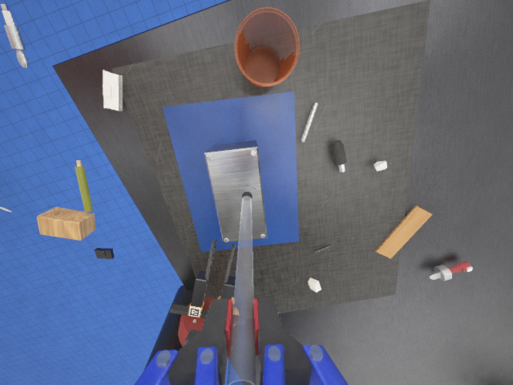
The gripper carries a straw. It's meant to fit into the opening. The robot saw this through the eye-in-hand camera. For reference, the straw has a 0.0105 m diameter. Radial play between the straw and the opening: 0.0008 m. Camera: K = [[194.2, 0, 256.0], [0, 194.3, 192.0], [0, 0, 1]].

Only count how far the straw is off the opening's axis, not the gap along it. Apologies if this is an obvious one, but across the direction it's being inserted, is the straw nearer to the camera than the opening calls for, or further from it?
further
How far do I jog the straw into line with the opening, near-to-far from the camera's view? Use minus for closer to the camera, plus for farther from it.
-2.3 mm
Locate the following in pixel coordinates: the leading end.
(246, 200)
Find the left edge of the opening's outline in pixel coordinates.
(241, 196)
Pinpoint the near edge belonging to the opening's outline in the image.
(247, 191)
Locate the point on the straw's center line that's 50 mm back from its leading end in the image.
(246, 223)
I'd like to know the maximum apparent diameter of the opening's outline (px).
10 px
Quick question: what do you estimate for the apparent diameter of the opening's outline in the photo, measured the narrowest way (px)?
10 px
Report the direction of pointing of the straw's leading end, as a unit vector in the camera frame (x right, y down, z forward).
[-0.03, -0.38, 0.93]
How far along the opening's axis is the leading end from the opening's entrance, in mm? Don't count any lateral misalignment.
Can't tell exactly from this far: probably 0 to 11 mm. A closer look would settle it.
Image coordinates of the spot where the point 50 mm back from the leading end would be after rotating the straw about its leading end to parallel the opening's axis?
(246, 223)
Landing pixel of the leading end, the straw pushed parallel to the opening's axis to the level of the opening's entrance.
(246, 198)
